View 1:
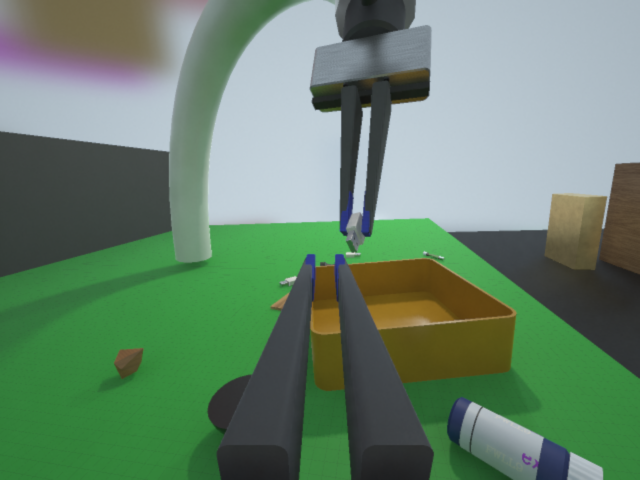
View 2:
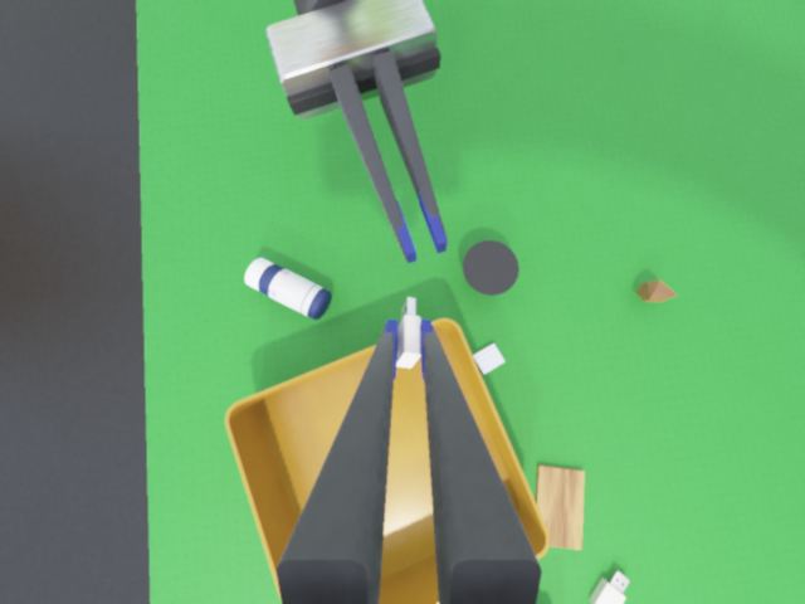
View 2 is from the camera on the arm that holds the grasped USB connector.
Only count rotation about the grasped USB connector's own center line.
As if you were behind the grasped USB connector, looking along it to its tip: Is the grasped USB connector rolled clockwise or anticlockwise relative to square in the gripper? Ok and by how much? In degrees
15.7° clockwise
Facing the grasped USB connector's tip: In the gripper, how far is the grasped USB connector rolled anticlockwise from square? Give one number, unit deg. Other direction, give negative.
15.7
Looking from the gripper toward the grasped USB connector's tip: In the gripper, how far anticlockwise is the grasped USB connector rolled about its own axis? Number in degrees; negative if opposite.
-15.7
